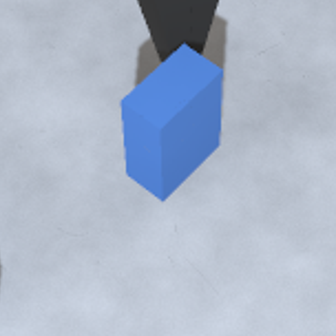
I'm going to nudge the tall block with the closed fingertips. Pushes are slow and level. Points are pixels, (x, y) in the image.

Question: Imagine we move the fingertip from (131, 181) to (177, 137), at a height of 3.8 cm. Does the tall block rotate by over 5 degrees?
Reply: Yes.
